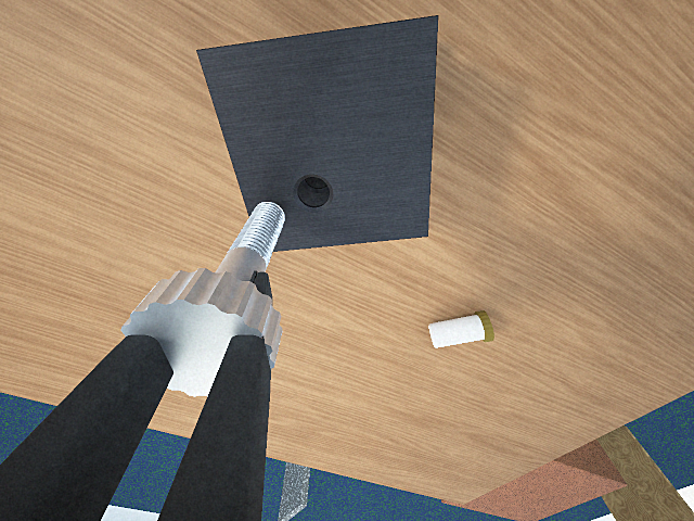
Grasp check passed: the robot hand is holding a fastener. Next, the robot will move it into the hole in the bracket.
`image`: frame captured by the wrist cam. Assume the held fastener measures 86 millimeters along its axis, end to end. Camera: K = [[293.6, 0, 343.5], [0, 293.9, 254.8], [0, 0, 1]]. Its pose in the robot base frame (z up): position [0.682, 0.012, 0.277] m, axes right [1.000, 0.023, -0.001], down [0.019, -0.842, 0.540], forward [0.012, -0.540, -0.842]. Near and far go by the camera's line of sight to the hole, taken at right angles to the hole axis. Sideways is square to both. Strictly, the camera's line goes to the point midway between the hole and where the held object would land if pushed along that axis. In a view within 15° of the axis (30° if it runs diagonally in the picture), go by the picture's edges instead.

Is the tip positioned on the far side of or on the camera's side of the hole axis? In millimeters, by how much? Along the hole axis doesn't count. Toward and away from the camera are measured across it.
16.7 mm to the far side

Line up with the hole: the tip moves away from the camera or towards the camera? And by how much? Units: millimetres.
16.7 mm towards

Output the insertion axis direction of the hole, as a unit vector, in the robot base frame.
[0.00, 0.00, -1.00]

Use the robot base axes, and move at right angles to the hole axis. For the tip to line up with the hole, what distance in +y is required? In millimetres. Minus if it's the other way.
9.0

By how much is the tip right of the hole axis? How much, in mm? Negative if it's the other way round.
-16.3

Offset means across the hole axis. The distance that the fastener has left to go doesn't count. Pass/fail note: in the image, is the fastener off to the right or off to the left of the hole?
Off to the left

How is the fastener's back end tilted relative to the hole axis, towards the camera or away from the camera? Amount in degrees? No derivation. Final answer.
0°

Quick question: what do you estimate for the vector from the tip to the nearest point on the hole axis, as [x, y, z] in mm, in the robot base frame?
[21.5, 9.0, 0.0]

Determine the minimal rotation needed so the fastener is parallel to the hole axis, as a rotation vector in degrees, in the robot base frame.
[0, 0, 0]
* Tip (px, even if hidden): (269, 215)
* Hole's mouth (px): (313, 194)
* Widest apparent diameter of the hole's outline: 33 px
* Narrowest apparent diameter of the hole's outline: 30 px
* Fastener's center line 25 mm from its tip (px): (257, 240)
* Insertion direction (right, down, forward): [0.00, -0.54, 0.84]
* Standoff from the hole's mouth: 7.3 mm
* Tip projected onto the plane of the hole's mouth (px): (272, 209)
